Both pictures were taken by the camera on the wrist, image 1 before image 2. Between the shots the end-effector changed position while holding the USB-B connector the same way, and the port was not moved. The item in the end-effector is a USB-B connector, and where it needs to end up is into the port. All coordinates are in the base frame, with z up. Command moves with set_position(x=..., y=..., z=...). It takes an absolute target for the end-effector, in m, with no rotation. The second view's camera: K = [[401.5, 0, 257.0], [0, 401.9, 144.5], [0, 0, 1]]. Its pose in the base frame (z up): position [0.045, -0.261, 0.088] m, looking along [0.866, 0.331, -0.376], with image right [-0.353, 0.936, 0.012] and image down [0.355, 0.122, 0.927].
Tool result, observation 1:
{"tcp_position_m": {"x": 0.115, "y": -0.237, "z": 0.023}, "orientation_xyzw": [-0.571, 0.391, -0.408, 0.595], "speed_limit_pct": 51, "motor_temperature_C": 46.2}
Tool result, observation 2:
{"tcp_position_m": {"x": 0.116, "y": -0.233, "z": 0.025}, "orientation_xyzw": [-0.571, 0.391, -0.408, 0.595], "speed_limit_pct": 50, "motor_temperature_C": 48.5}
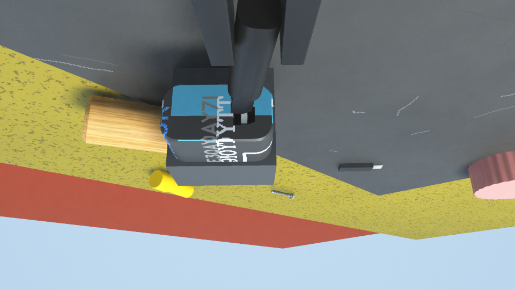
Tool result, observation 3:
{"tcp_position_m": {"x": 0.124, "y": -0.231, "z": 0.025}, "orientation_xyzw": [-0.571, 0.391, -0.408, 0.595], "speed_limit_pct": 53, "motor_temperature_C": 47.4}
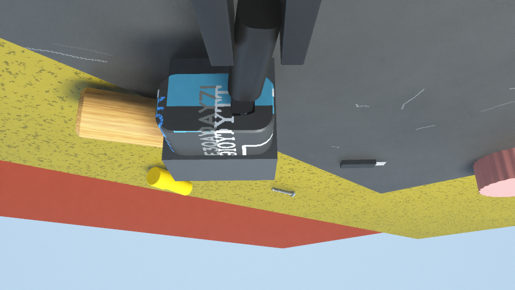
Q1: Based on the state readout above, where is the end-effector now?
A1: {"x": 0.124, "y": -0.231, "z": 0.025}
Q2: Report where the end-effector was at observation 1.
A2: {"x": 0.115, "y": -0.237, "z": 0.023}
